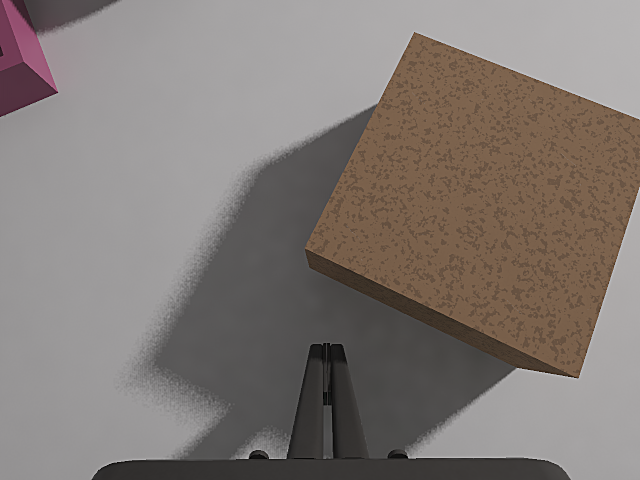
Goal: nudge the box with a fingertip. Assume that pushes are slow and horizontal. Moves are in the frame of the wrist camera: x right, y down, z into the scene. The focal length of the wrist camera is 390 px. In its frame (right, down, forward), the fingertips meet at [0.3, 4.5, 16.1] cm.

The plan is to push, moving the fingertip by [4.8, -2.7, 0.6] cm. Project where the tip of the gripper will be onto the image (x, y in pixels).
[438, 282]

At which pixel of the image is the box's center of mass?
[467, 204]

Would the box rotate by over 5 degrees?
Yes
